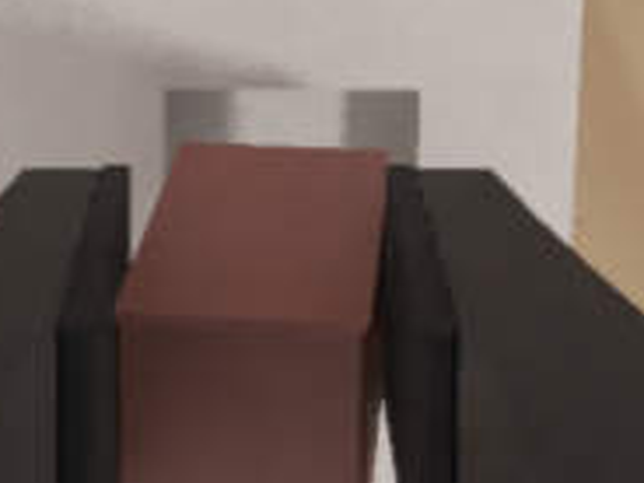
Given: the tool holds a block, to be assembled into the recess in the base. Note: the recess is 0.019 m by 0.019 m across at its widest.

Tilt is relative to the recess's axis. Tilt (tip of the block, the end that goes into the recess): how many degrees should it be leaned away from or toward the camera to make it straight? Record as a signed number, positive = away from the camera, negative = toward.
2°

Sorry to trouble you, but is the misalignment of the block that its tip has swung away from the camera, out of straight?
No

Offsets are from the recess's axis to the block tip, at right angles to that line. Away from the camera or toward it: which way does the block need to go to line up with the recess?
away

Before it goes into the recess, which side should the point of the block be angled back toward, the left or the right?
It should be angled back toward the left.

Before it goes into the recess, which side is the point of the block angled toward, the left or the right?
It's angled toward the right.

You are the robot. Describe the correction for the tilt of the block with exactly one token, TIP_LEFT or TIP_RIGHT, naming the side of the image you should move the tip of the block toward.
TIP_LEFT
